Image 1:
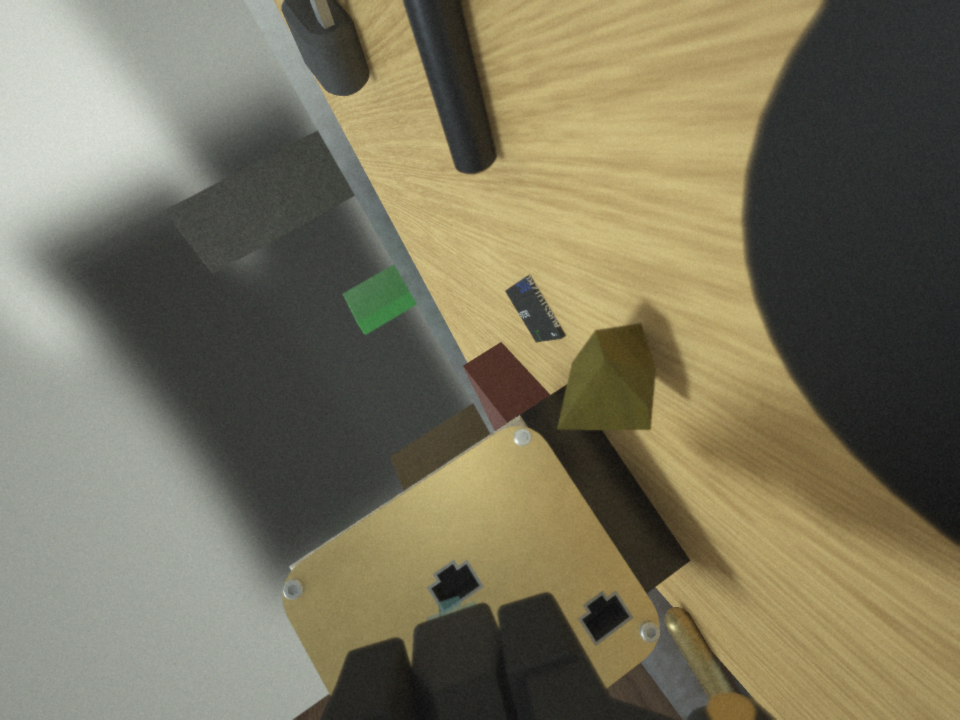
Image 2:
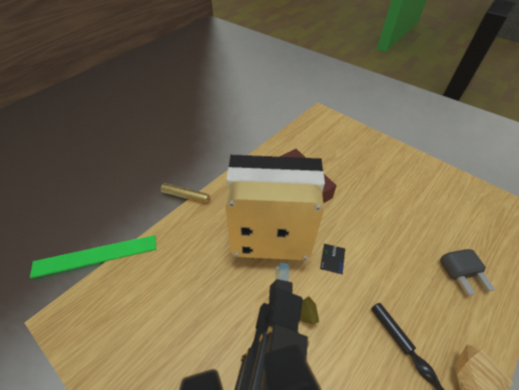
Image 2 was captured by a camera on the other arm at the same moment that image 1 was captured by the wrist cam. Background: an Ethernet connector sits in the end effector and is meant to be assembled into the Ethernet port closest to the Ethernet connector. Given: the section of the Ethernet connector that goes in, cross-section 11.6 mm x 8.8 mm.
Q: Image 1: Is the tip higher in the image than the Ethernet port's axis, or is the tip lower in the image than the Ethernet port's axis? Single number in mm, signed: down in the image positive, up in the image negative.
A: 0
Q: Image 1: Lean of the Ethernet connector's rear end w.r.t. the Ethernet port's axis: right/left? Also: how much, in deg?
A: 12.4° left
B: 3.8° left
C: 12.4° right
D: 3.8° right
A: D
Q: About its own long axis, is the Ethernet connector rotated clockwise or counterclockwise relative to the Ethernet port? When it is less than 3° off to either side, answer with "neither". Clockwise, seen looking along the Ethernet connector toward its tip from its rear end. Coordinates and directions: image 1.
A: Clockwise
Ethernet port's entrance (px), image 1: x=455, y=587
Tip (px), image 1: x=454, y=623
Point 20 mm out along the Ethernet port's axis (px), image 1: x=455, y=608
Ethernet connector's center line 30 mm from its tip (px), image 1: x=465, y=681
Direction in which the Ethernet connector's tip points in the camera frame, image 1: [-0.11, 0.19, 0.98]
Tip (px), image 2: x=281, y=265
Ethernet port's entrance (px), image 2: x=281, y=233
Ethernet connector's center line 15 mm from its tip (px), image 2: x=281, y=283
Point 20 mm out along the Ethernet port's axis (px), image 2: x=281, y=253
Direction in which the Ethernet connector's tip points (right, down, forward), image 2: [0.08, -0.80, 0.60]
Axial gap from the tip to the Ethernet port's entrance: 31 mm
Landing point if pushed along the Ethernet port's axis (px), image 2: x=281, y=233
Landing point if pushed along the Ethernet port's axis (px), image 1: x=455, y=587
